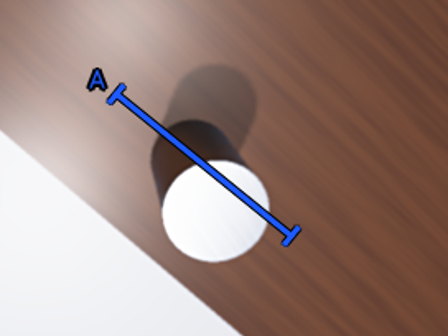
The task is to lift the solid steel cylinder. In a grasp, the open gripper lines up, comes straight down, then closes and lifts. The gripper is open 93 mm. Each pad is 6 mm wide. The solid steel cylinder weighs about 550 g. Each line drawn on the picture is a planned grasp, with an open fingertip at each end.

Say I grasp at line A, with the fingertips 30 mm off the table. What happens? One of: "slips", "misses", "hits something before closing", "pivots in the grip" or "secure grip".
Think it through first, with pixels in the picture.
Open fingertips: (116, 94) and (291, 235)
Way in: clear.
The fingers overlap it by 38 mm from their tips.
Width at the pads: 35 mm
Once gripped, the pads press on it about 10° from head-on.
Weight: about 550 g
Center of mass: (202, 182), 5 mm horizontally from the middle of where it's gripped
The pads can hold that.
Answer: secure grip
